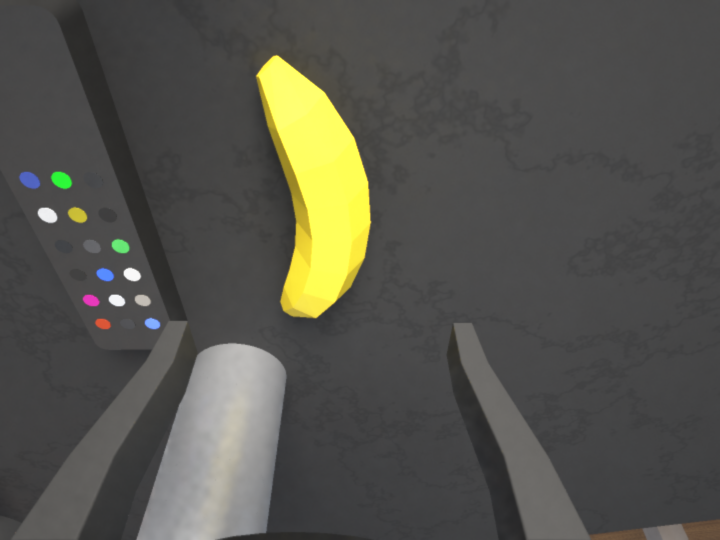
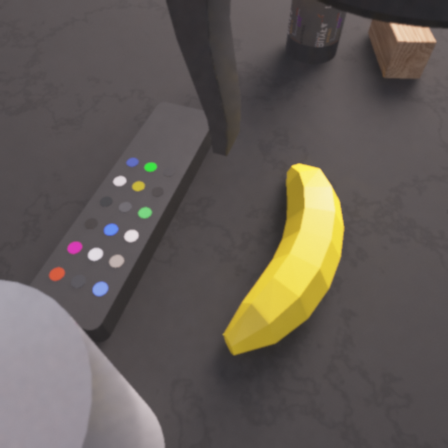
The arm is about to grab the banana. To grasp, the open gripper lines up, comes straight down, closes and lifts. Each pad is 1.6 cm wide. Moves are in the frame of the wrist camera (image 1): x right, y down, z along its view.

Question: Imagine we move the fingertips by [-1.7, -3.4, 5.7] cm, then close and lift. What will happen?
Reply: It's held firmly, and lifts cleanly.
